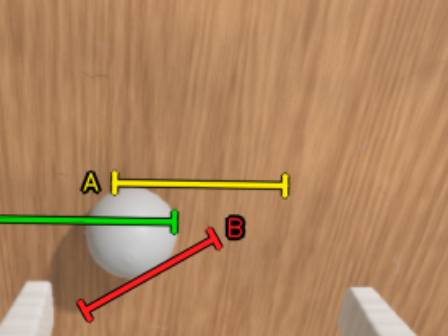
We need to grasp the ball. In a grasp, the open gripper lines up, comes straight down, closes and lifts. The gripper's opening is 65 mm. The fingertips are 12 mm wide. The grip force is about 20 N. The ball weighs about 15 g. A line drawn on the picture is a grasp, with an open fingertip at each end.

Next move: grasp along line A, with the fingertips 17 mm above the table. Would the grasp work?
No.
